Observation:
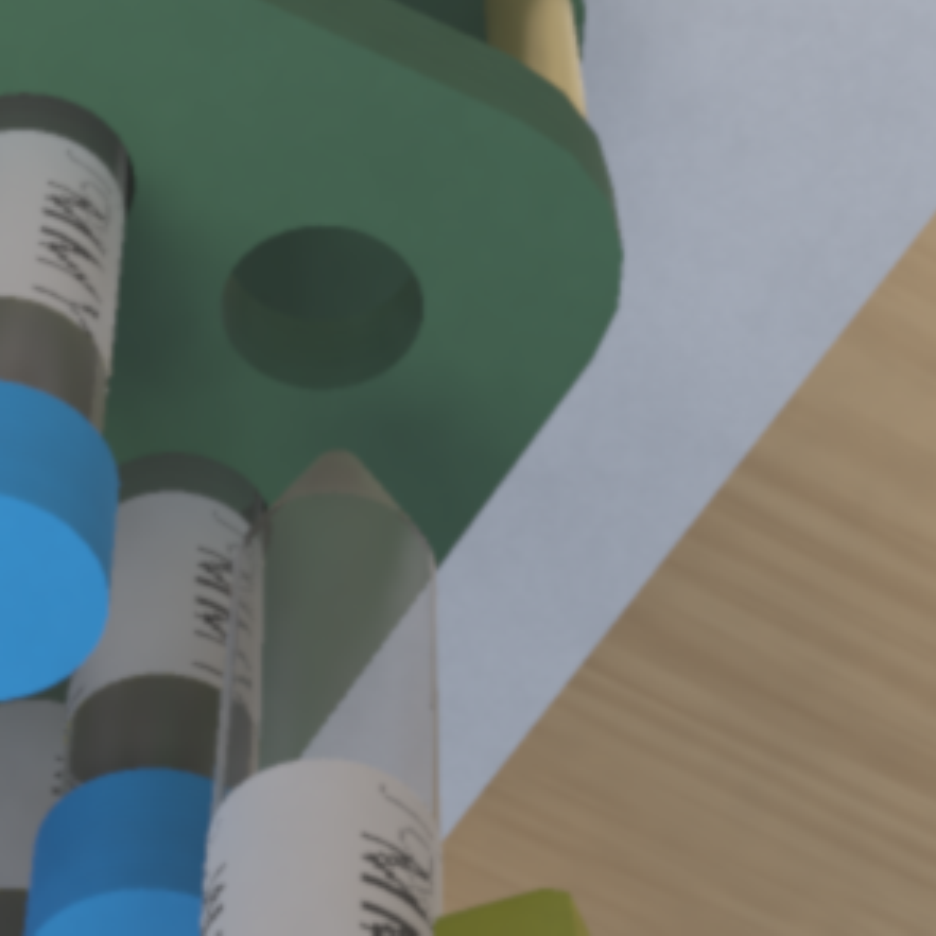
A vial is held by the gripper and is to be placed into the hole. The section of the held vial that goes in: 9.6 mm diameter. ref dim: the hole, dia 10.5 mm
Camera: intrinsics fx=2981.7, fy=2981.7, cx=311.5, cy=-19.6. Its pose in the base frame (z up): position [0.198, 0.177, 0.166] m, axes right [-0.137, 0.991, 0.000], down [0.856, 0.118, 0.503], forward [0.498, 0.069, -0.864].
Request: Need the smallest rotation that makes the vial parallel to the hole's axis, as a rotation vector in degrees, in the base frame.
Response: [-2, 4, 0]
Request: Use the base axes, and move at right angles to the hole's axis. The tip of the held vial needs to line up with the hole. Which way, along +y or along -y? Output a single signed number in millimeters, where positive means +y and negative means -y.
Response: -1.2
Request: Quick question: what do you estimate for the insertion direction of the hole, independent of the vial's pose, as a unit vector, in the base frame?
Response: [0.00, 0.00, -1.00]
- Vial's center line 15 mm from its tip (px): [331, 664]
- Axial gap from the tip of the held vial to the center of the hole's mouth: 9.3 mm
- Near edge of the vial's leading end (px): [338, 449]
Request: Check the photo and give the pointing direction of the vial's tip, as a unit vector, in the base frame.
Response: [0.07, 0.04, -1.00]
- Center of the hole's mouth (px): [322, 308]
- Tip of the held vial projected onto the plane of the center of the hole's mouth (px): [336, 354]
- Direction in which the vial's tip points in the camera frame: [0.03, -0.43, 0.90]
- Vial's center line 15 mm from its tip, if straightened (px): [340, 685]
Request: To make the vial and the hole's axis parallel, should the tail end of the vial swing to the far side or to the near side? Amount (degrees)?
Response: 5° to the far side
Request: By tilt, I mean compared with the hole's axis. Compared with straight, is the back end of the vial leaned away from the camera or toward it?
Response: Toward the camera
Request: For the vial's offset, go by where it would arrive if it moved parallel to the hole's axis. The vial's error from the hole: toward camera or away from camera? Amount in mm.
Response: Away from camera, 2.9 mm.
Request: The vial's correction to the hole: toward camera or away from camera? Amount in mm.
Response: Toward camera, 2.9 mm.
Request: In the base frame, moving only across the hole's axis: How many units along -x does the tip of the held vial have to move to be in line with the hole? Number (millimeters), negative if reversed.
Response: 2.8
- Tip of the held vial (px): [338, 470]
